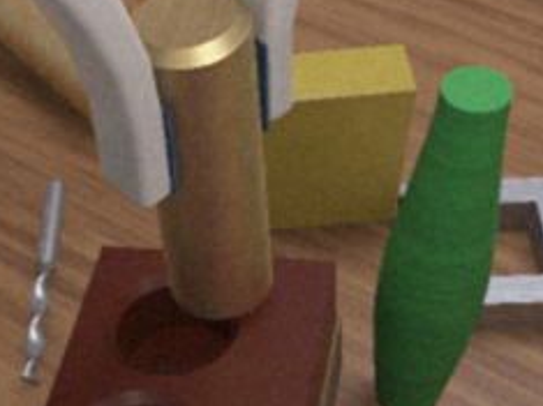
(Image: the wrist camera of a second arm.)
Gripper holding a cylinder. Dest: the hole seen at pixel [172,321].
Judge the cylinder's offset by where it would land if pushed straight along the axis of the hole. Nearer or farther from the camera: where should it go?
nearer
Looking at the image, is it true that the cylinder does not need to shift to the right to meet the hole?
Yes
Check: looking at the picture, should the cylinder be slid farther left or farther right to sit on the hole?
Farther left
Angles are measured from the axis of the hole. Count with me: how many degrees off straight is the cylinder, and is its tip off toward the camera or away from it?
2 degrees, away from the camera.
